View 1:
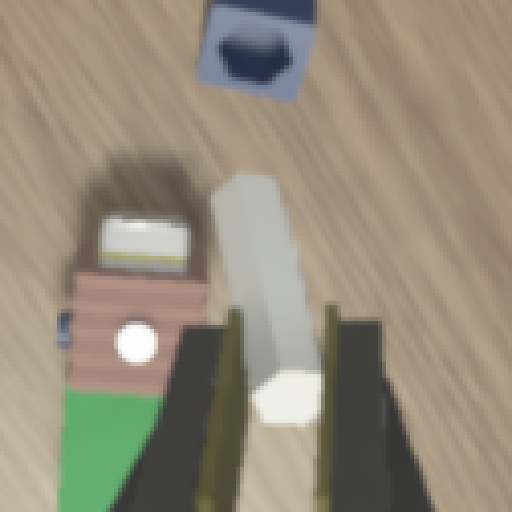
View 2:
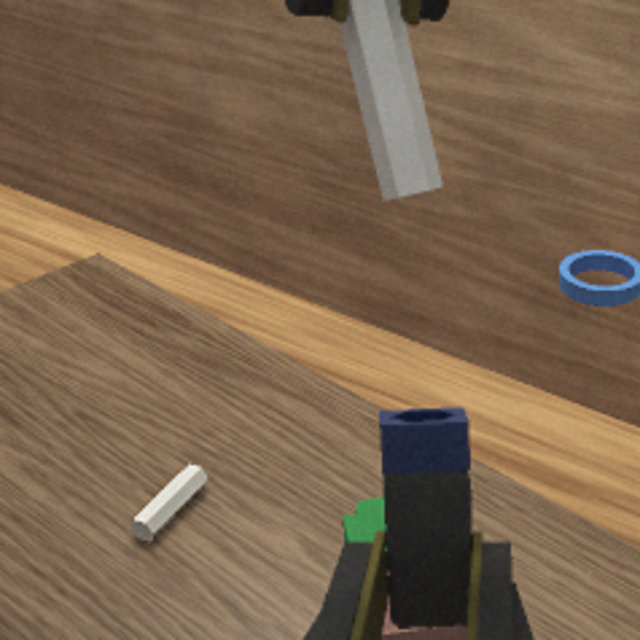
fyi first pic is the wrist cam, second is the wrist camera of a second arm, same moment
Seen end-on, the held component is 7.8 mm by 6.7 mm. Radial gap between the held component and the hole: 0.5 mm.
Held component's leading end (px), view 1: (247, 200)
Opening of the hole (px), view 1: (255, 54)
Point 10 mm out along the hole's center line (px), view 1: (251, 105)
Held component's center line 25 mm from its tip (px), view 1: (289, 379)
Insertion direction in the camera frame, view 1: [0.00, -0.68, 0.74]
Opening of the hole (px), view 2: (423, 415)
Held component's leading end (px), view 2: (413, 194)
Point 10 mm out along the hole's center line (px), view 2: (419, 341)
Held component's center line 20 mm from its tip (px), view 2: (372, 25)
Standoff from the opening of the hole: 28.8 mm
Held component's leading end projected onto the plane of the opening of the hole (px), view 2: (423, 418)
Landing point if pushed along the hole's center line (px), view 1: (258, 43)

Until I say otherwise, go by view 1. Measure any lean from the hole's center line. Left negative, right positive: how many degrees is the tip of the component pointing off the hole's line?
-11°

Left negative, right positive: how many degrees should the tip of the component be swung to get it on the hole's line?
11°

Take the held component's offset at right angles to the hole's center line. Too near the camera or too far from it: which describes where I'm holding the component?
Too near the camera.

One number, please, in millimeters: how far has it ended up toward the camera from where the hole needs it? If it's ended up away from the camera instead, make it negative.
+1.6 mm

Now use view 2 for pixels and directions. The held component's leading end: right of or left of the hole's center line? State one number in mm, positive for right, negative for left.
0.0
